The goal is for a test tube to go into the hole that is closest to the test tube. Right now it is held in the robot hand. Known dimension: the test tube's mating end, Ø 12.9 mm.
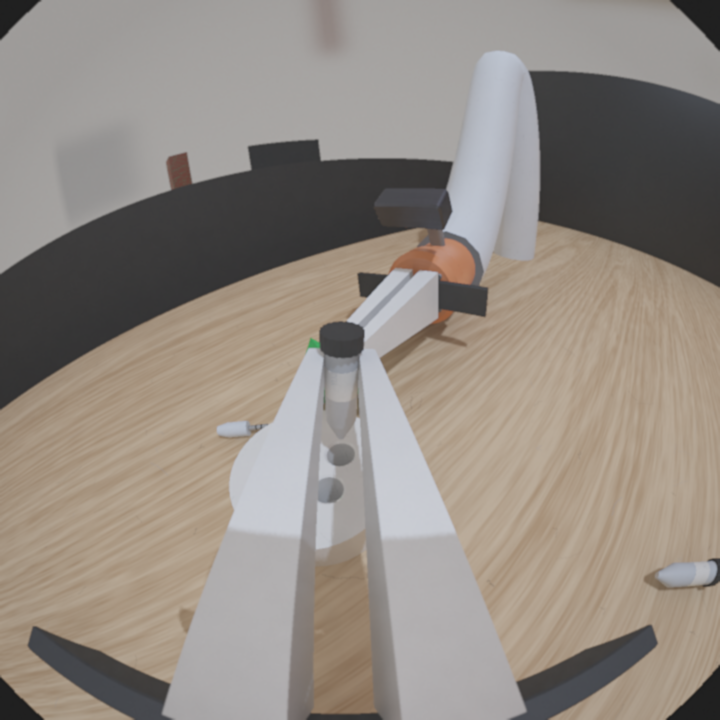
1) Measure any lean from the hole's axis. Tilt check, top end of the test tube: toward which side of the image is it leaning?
Right
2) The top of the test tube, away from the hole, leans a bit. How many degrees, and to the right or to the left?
8° to the right
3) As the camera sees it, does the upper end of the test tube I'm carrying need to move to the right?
No
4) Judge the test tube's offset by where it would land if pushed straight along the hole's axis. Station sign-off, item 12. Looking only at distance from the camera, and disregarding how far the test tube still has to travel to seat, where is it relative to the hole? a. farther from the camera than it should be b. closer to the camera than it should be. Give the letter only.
a
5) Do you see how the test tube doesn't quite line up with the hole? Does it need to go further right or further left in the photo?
It needs to go further left.
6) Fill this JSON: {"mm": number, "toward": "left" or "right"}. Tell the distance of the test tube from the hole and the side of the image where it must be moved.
{"mm": 1.8, "toward": "left"}
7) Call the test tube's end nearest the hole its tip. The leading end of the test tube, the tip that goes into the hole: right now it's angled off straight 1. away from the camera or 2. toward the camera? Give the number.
2
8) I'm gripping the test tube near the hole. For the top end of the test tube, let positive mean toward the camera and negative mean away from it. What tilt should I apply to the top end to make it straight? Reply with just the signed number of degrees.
2
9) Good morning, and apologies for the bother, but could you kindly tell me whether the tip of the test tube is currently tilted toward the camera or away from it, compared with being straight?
Toward
